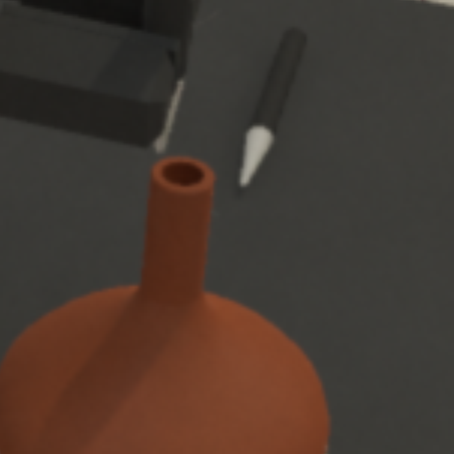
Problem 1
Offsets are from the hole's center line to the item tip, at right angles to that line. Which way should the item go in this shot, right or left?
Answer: It should go right.

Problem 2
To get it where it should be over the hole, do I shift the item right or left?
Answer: right

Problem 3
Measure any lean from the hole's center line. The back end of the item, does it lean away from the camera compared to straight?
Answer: No
